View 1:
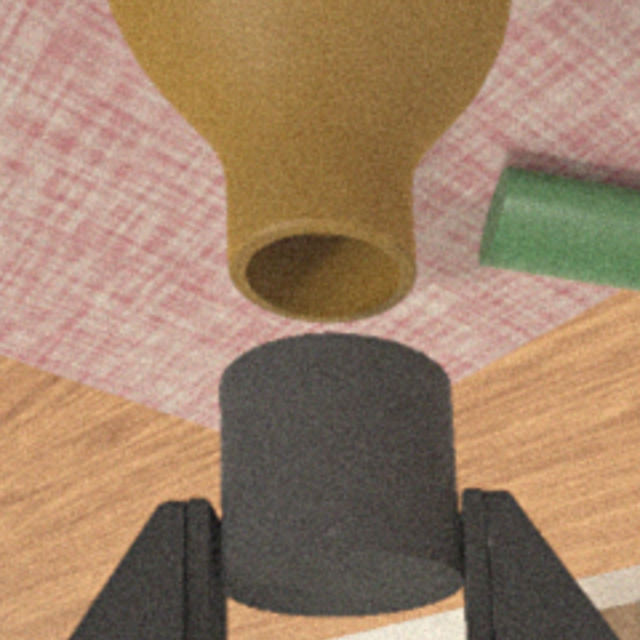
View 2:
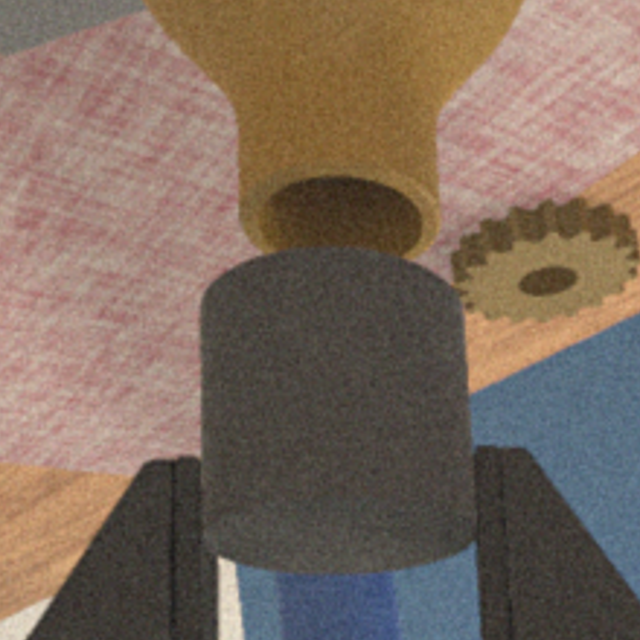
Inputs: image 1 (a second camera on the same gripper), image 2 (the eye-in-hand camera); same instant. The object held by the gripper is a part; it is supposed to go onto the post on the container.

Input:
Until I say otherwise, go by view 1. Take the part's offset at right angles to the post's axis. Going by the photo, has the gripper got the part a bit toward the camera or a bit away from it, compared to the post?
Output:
A bit away from the camera, 2.8 mm.

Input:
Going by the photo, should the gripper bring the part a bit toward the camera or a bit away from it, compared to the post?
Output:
A bit toward the camera, 2.8 mm.

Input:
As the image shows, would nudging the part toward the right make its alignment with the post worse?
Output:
Yes

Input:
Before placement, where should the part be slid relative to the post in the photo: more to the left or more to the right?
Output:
It should be slid more to the left.

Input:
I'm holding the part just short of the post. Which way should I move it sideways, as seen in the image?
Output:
Left.
